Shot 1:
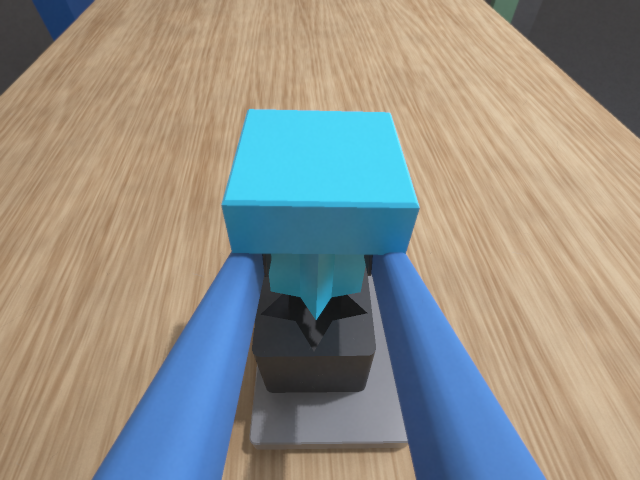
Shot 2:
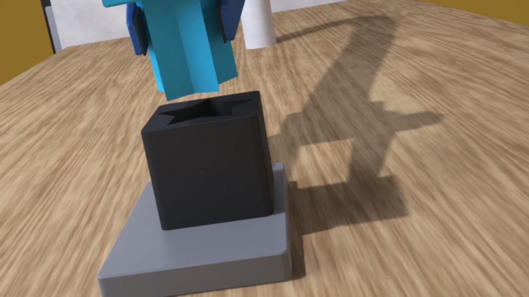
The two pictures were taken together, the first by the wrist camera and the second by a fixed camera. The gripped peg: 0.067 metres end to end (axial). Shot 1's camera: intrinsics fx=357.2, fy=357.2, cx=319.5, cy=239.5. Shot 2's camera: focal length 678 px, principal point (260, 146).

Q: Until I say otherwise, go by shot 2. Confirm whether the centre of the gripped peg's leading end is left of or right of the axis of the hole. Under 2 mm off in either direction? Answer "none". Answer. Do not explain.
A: none

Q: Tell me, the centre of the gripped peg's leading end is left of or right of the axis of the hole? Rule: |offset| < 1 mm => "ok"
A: Left

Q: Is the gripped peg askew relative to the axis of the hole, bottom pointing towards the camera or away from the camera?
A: Away

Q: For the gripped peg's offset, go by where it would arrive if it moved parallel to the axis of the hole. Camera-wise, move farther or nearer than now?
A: Farther

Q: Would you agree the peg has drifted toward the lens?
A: Yes
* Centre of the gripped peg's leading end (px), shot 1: (315, 280)
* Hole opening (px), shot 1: (314, 298)
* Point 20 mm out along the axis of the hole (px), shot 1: (313, 274)
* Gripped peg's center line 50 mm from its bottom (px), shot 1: (318, 191)
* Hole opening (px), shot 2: (204, 109)
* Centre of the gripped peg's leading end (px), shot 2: (196, 87)
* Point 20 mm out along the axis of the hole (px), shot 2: (196, 68)
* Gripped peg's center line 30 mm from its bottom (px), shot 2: (181, 23)
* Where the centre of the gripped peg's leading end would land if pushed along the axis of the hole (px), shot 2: (201, 111)
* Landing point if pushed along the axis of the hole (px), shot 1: (316, 294)
